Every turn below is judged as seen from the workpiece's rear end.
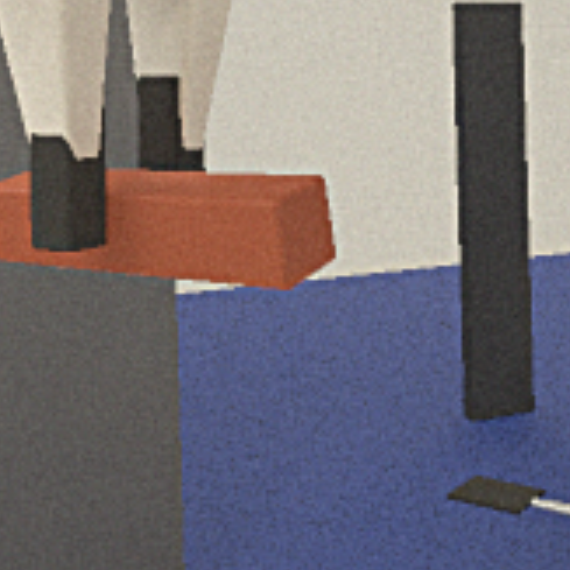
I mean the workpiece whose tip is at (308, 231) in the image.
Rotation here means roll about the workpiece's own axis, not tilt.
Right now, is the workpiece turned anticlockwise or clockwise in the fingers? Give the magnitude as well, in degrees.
12° clockwise
